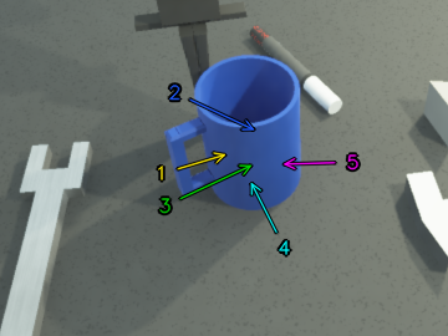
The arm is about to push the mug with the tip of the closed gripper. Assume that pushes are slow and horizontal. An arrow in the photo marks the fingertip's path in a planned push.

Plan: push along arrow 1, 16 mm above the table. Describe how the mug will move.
It slides, and turns clockwise by about 10° (seen from above).
